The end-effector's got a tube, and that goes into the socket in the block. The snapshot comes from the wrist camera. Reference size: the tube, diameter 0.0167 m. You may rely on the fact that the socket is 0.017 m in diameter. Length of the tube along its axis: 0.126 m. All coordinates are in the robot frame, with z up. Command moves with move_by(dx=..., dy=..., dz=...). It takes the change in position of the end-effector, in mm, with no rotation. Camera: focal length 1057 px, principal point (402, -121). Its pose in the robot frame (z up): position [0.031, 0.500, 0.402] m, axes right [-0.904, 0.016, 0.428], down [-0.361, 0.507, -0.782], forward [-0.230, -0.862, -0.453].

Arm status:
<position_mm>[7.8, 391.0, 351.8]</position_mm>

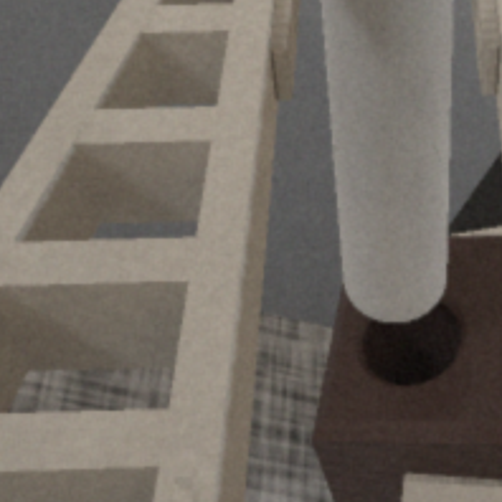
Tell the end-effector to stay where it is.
move_by(dx=0.0, dy=0.0, dz=0.0)

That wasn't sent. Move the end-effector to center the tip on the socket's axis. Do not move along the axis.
move_by(dx=0.1, dy=0.0, dz=-0.1)
